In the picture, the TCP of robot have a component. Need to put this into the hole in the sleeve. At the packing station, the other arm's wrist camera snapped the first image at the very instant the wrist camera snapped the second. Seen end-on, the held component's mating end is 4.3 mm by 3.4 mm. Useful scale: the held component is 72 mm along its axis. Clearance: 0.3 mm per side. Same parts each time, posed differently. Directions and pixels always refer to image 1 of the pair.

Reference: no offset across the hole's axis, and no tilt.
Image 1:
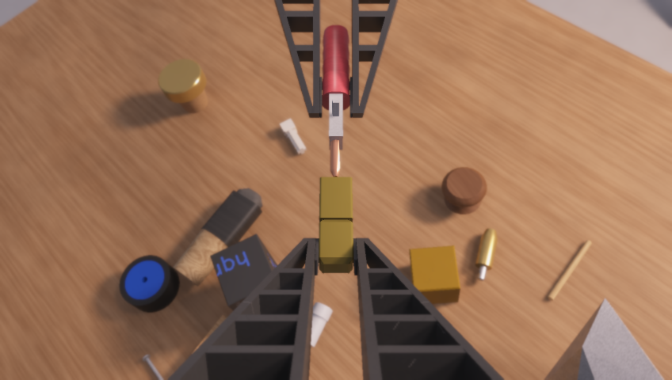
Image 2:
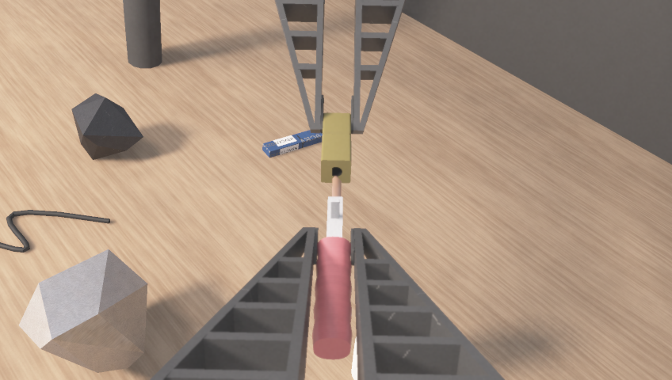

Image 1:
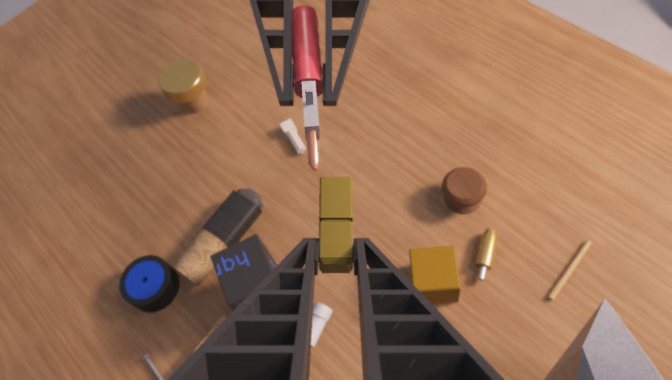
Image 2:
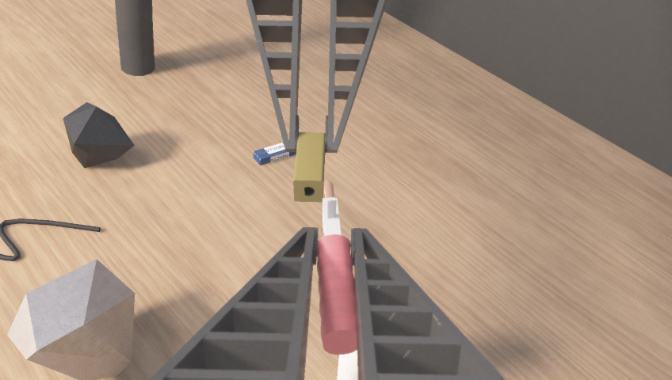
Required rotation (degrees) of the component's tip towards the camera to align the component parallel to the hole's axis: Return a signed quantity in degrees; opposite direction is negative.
4
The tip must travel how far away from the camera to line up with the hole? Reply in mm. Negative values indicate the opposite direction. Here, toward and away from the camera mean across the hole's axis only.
7
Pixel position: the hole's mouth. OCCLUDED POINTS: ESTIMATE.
(335, 185)
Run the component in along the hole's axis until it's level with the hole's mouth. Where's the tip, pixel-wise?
(314, 174)
